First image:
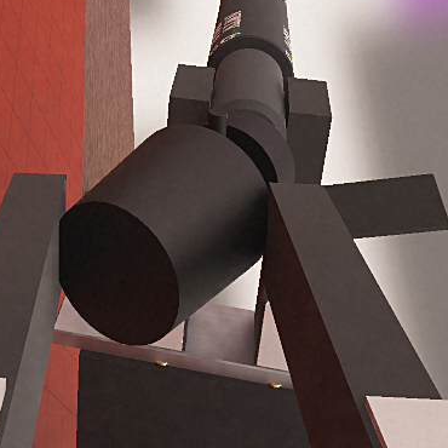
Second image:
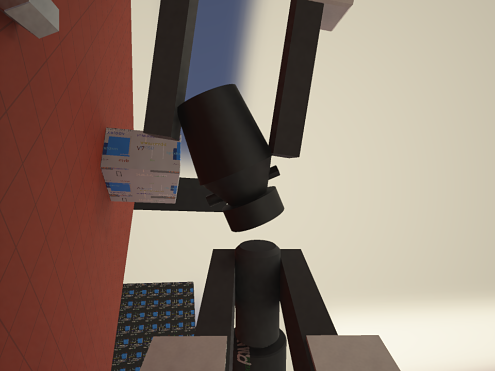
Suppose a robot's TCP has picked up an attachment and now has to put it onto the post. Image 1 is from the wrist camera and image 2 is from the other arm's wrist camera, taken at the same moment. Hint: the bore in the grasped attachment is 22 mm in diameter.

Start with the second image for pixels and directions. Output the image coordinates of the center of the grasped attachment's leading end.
(257, 219)

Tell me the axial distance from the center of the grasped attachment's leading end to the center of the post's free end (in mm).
12.2 mm

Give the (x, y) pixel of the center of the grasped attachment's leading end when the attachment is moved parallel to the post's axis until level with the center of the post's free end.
(257, 245)

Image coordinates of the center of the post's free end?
(257, 245)

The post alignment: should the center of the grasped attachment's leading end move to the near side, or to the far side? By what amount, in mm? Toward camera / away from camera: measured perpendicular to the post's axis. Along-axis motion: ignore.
far side, 0.2 mm

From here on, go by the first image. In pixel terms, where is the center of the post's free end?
(245, 138)

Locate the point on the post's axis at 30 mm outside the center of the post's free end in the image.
(242, 198)

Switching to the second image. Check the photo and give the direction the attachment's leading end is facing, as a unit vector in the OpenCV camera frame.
[0.39, 0.91, 0.12]

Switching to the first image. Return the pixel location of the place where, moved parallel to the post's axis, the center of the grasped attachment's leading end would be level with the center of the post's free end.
(245, 139)

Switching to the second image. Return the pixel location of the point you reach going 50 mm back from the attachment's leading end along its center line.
(212, 113)

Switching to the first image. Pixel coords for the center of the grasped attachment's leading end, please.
(244, 161)
